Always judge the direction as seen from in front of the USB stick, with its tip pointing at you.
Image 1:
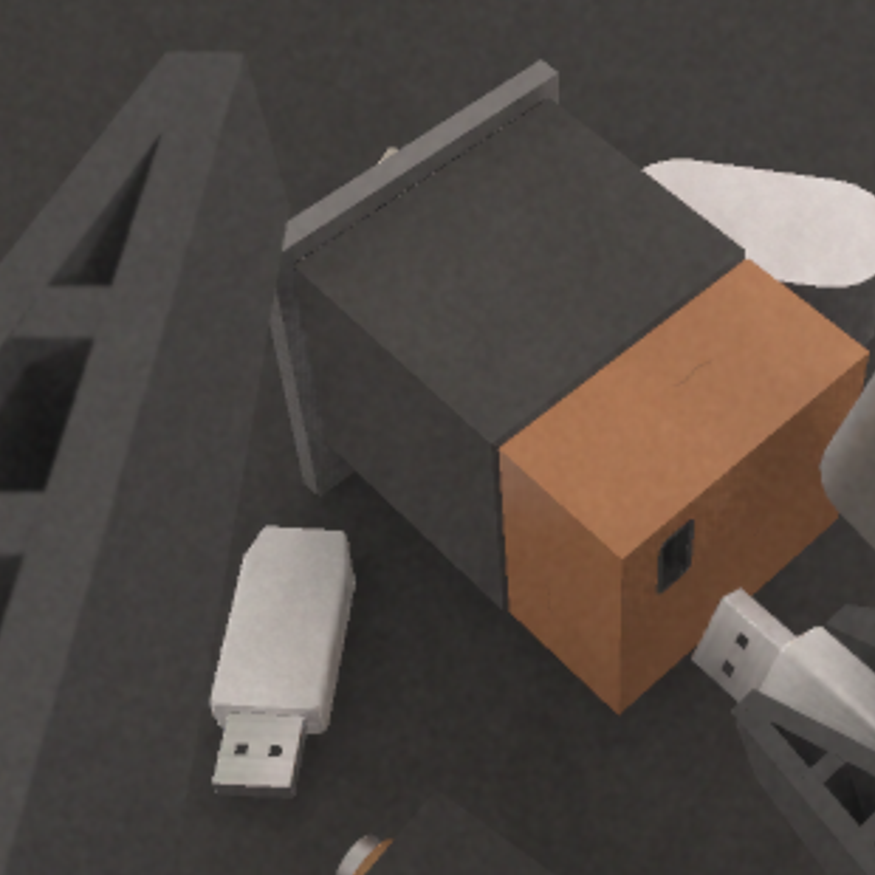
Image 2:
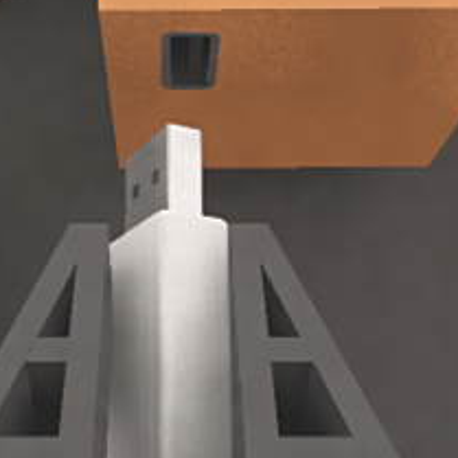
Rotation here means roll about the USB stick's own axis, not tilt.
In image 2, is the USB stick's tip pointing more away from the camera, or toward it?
away
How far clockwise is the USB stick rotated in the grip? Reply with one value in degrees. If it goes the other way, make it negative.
-28
